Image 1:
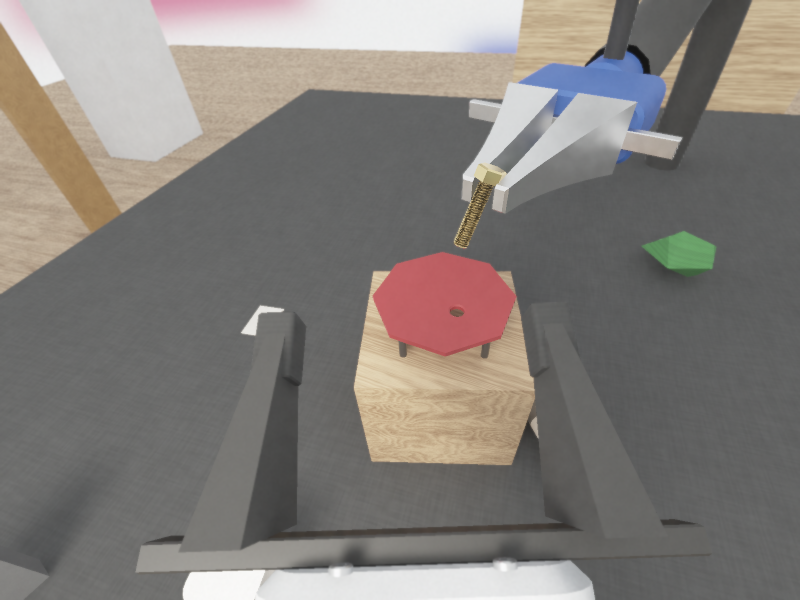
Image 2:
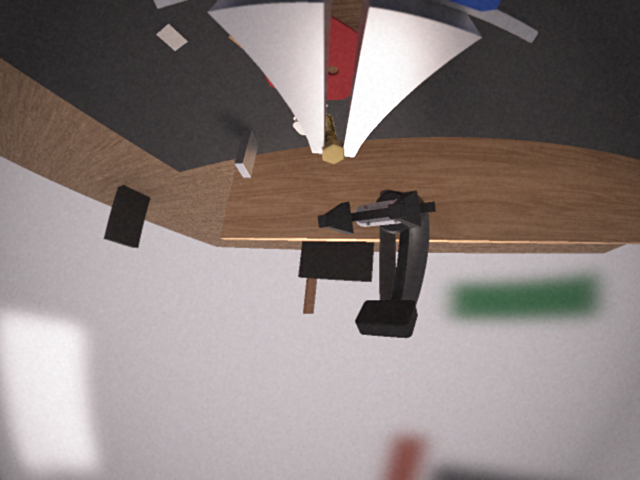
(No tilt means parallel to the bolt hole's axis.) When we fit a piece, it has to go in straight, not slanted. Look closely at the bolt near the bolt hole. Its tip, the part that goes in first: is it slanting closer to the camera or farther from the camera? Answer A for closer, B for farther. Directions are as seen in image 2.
B

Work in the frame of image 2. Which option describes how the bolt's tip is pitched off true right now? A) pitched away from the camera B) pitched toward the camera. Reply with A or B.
A

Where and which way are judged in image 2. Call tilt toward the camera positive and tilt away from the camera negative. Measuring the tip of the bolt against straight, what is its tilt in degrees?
-20°

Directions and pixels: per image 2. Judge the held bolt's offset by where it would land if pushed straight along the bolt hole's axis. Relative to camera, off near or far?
Far

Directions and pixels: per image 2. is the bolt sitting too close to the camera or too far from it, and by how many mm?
too far from the camera, 1.9 mm

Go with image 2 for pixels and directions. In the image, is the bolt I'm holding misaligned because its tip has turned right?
No
